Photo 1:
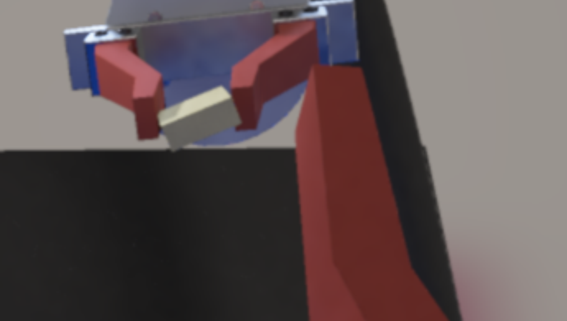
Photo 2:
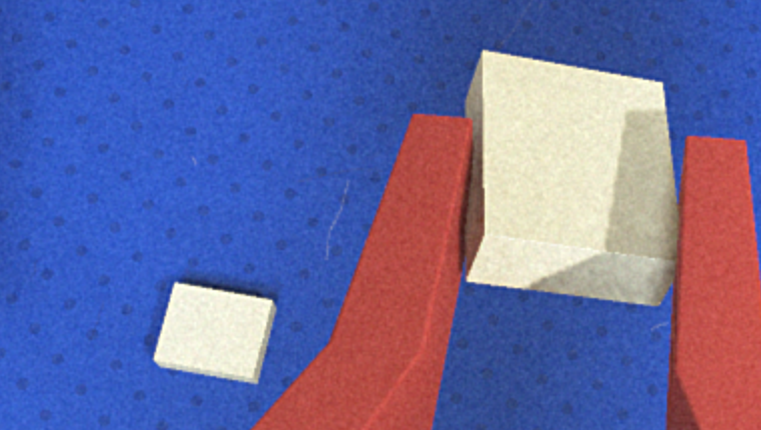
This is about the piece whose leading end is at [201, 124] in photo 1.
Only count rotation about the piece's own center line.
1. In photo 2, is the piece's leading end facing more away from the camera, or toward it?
Away

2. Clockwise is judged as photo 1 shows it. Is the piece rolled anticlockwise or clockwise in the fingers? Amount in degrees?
16 degrees anticlockwise

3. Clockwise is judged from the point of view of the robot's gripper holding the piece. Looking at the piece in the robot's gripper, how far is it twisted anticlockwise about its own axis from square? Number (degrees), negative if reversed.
-16

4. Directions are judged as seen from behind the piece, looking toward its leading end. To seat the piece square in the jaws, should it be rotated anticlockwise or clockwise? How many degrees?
16 degrees anticlockwise

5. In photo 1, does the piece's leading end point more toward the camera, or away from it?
Toward
